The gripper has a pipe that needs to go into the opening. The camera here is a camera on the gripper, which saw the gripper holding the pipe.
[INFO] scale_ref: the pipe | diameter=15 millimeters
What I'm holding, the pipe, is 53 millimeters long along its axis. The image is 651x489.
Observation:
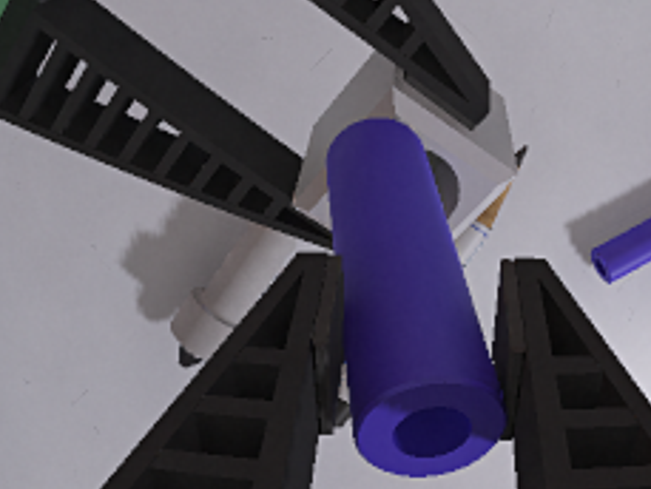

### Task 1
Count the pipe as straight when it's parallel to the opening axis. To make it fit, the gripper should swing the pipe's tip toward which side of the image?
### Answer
Right
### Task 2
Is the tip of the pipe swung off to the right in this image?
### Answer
No.
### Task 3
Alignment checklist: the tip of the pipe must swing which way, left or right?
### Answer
right
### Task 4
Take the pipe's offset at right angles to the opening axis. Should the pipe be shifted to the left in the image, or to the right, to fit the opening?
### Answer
It should be shifted to the right.
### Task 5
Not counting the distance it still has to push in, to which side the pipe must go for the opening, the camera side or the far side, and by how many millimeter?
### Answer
To the far side, 7.3 mm.
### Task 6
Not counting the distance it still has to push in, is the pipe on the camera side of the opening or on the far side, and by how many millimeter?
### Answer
On the camera side, 7.3 mm.
